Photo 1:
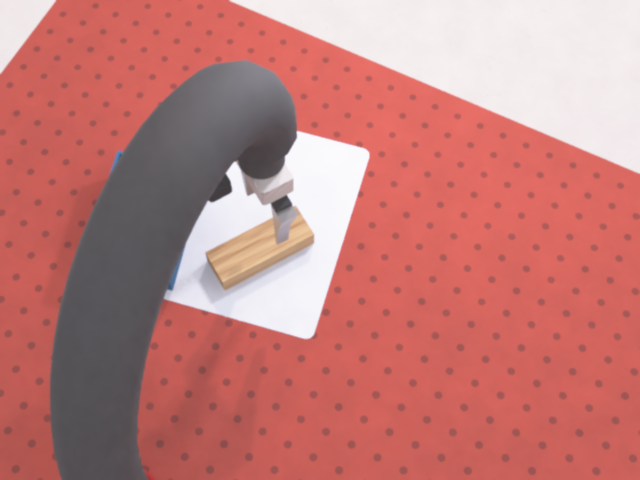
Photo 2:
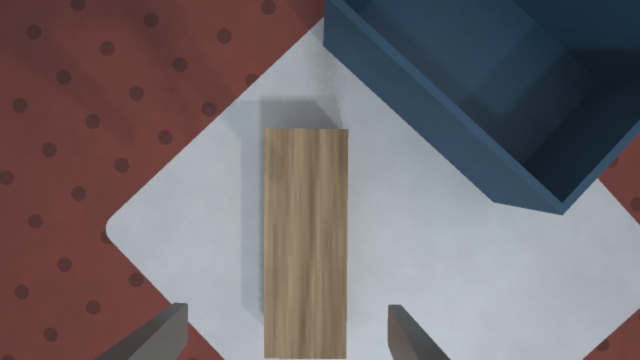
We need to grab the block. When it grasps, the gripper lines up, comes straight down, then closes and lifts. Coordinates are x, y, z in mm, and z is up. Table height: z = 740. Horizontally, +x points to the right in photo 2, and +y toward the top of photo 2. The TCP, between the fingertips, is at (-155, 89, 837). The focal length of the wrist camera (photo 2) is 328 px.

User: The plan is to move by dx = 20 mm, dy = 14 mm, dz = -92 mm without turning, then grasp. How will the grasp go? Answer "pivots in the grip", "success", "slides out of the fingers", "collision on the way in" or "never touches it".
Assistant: collision on the way in

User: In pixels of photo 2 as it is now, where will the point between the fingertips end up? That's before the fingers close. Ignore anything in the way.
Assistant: (333, 231)

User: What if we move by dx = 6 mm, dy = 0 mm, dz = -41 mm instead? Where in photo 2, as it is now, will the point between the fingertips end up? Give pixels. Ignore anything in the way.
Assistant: (310, 281)
